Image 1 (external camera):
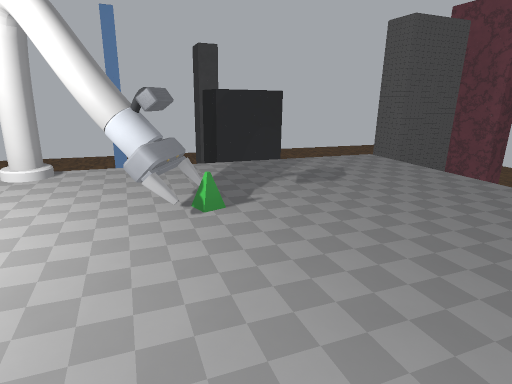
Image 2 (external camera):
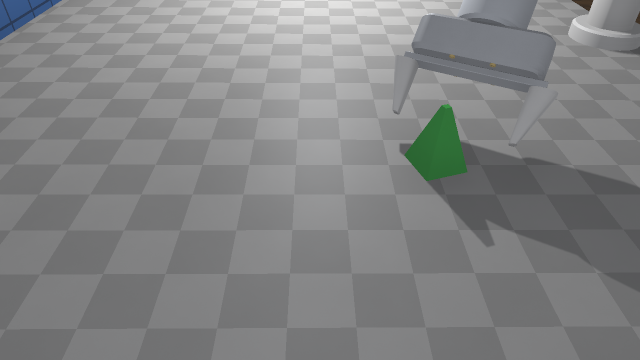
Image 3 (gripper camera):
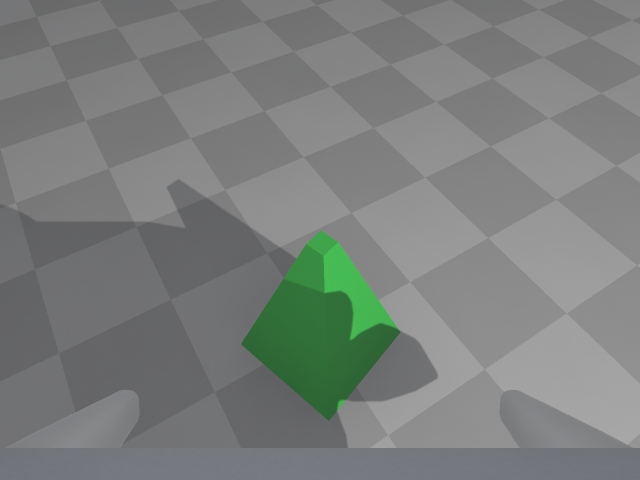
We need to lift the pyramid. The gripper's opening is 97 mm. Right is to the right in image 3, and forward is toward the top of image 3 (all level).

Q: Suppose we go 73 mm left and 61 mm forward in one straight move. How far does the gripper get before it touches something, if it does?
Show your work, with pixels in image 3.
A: Path of the gripper's tip: [319, 405] to [109, 226]
Height above the table: 20 mm to 20 mm
After 42 mm, a finger hits the pyramid at [374, 307].
Answer: About 42 mm
